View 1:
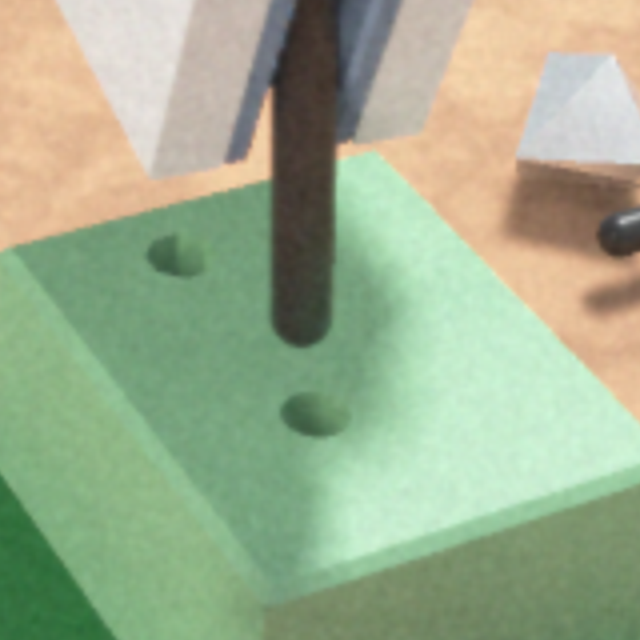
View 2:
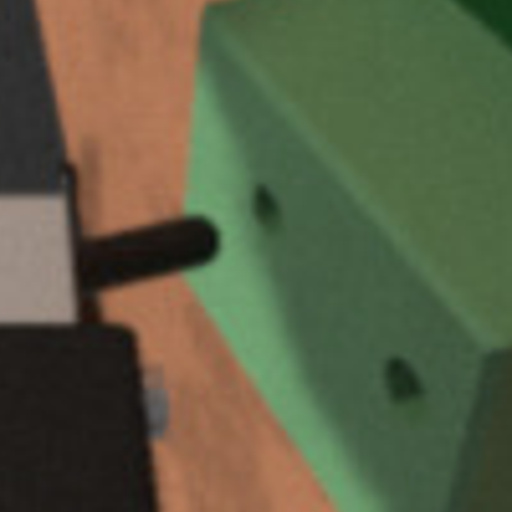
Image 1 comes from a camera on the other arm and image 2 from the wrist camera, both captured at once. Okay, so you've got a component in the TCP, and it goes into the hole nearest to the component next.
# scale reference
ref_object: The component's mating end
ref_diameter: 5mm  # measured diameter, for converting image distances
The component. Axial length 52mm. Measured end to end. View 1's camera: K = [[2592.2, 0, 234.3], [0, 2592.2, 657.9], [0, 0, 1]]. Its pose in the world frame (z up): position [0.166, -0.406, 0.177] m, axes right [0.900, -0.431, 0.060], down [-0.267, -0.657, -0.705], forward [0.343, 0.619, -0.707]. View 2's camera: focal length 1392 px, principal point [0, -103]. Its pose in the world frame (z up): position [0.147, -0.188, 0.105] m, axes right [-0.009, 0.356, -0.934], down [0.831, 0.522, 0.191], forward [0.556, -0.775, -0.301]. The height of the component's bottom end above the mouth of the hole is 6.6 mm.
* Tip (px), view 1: [301, 340]
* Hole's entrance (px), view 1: [315, 414]
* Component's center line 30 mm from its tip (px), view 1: [304, 8]
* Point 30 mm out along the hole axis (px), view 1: [350, 91]
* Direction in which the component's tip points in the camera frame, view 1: [0.01, 0.68, 0.73]
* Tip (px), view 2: [217, 235]
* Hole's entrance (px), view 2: [267, 213]
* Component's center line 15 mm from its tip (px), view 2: [74, 270]
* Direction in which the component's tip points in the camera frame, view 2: [0.93, -0.13, 0.34]
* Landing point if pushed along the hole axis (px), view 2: [277, 217]
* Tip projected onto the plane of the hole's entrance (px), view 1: [294, 404]
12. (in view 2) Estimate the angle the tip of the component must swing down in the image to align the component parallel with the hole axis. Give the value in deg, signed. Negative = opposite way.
-3
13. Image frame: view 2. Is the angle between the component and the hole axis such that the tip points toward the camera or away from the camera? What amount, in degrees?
Away, 4 degrees
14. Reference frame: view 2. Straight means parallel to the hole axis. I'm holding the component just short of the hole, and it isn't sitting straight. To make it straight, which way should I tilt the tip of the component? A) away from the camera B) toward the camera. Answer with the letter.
B
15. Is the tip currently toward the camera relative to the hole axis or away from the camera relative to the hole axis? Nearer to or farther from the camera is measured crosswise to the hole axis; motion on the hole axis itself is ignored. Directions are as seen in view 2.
Toward
